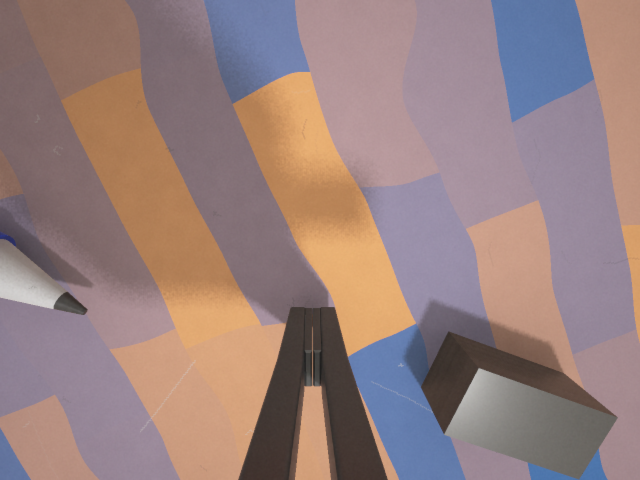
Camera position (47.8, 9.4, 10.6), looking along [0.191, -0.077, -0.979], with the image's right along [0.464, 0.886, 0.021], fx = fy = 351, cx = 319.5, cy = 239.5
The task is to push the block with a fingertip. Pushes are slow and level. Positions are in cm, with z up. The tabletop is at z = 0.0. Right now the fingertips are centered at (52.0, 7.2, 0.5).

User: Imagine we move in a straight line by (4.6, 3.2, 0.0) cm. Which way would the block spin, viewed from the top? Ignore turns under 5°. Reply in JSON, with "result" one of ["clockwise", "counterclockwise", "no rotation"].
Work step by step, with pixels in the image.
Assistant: The push goes from (312, 323) to (464, 395).
In the image, it goes mostly right.
The center of mass is at (509, 400). Projected to the push's height, it's at (500, 389).
The push's line passes below the center of mass.
Pushing right, below the center of mass, turns it counterclockwise.
Answer: {"result": "counterclockwise"}

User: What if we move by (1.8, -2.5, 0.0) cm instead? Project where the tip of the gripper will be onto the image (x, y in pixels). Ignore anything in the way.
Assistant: (270, 402)

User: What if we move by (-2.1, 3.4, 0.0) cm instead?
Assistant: (381, 211)
